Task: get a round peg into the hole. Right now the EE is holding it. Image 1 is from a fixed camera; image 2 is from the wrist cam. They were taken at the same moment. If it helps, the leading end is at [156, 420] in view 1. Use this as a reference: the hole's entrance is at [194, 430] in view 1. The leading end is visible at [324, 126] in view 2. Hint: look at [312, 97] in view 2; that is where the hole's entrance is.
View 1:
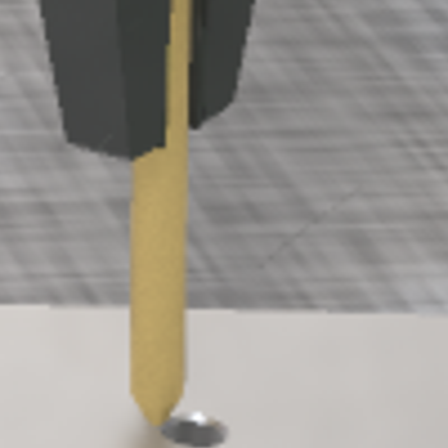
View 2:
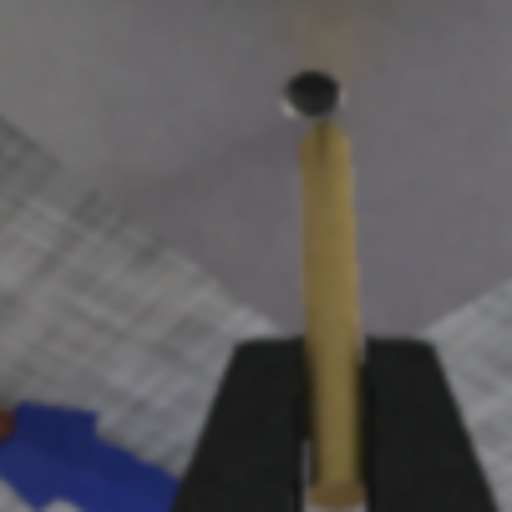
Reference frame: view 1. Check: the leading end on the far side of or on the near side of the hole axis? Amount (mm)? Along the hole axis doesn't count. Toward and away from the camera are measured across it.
Far side, 0.8 mm
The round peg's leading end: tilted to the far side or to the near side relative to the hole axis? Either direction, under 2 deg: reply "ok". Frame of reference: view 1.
ok
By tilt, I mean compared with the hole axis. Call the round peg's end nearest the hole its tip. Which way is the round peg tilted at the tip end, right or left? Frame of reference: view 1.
Right
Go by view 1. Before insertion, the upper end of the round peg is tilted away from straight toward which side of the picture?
Left
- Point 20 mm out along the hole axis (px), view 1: [215, 259]
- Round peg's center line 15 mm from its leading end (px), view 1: [158, 291]
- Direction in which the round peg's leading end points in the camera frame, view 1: [0.03, 0.88, 0.47]
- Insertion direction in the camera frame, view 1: [-0.06, 0.86, 0.50]
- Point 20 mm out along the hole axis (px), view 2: [310, 215]
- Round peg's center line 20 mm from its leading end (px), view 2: [328, 256]
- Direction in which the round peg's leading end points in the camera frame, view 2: [-0.03, -0.81, 0.59]
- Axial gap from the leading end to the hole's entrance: 0.3 mm
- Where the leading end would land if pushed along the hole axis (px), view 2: [324, 125]
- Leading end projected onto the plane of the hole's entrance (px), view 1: [156, 422]
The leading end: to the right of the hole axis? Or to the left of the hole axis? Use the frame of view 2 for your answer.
Right
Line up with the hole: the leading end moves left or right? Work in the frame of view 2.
Left
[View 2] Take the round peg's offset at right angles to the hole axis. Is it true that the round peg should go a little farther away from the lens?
No
